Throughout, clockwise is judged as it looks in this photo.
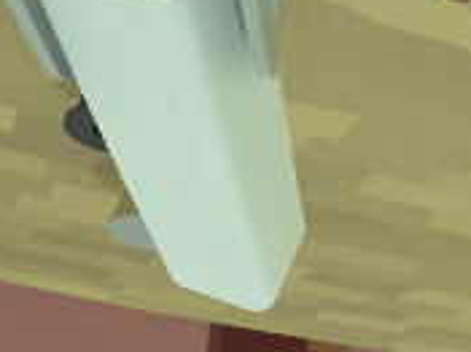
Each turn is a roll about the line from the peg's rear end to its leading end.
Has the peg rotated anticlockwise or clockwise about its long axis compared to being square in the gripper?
clockwise

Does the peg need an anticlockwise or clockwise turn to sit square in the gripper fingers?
anticlockwise
